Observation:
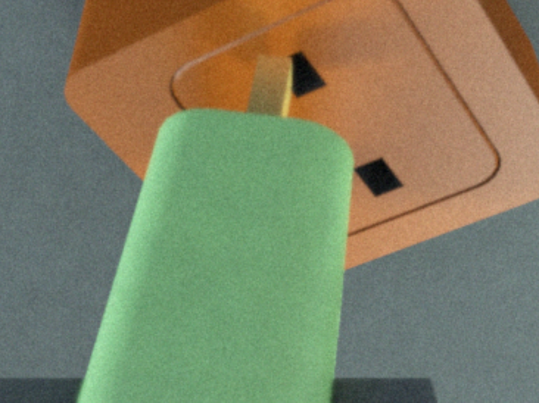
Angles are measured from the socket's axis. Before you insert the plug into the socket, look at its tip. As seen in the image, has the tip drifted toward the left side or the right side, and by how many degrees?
The right side, 9 degrees

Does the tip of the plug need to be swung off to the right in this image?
No.

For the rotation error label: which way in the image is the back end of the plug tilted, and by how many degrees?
Left, 9°

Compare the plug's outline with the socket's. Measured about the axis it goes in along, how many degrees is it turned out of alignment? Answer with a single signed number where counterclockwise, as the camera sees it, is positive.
-31 degrees

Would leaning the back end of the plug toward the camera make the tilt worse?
No

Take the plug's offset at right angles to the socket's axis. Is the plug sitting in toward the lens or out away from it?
in

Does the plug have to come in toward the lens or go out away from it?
out

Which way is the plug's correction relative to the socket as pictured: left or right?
Right

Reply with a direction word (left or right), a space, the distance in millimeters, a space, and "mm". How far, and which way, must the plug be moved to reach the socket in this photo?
right 8.5 mm

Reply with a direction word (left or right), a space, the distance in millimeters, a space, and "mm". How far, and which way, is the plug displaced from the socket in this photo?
left 8.5 mm
